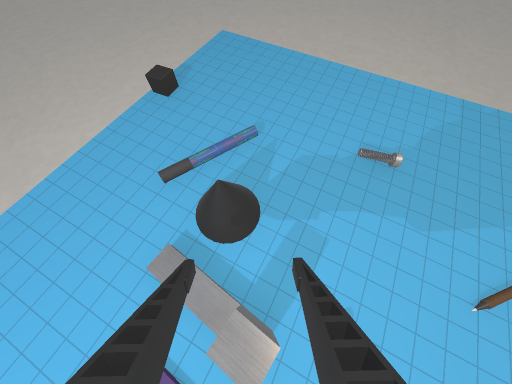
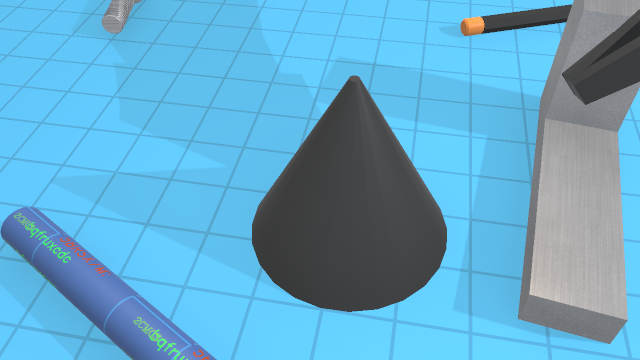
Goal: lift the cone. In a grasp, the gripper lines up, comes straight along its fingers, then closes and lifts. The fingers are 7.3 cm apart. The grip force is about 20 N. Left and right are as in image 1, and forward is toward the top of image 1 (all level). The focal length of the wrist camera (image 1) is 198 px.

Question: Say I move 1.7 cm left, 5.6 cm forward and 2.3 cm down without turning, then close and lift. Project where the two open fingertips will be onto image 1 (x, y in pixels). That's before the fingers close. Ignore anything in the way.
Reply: [191, 208] and [266, 207]

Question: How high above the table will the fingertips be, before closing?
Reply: 3.9 cm

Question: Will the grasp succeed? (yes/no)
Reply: no

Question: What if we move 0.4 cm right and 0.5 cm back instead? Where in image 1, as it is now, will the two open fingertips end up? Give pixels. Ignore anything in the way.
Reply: [199, 273] and [298, 271]

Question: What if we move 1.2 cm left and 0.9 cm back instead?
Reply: [176, 279] and [276, 277]

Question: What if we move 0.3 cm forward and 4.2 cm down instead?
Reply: [207, 268] and [284, 267]
